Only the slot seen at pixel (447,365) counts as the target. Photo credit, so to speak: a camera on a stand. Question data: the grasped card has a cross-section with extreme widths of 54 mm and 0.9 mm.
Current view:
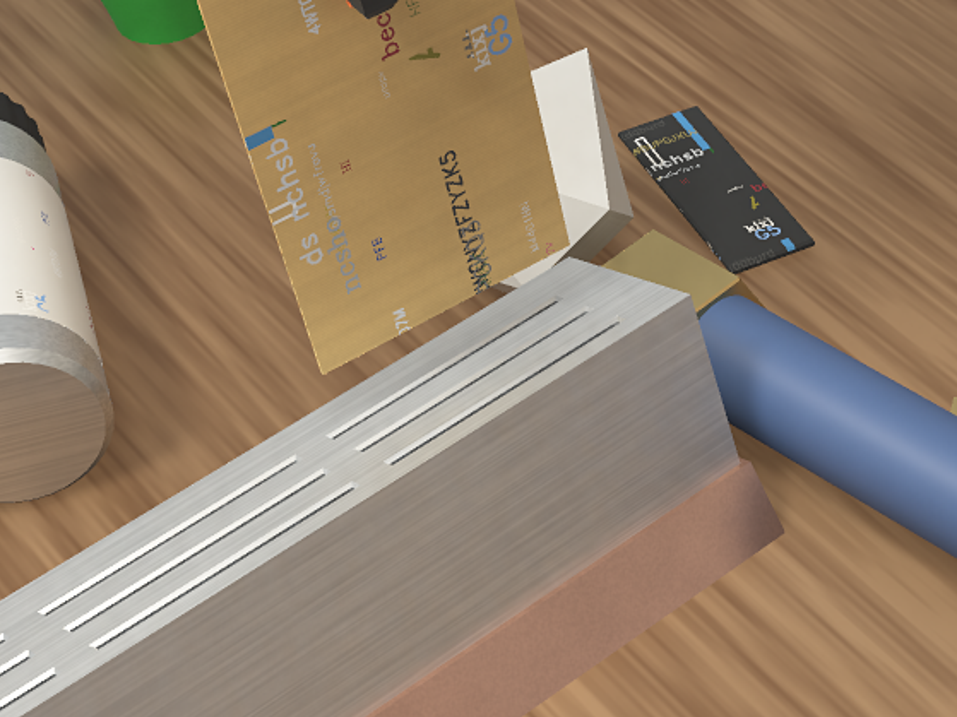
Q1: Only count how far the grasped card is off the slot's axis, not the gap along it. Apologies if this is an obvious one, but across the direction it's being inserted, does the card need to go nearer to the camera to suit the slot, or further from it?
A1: further

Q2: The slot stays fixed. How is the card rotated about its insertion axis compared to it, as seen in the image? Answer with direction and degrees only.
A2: clockwise 9 degrees

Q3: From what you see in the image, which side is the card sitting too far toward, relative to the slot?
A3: The right

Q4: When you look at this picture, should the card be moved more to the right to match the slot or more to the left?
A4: left

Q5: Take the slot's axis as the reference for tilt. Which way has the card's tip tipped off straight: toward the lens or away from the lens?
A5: Away from the lens, by 14°.

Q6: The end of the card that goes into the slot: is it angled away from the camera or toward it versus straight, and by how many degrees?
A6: Away from the camera, 14°

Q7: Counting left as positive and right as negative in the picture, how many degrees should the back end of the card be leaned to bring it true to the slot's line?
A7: 3°

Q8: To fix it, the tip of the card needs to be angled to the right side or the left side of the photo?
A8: It needs to be angled to the right side.
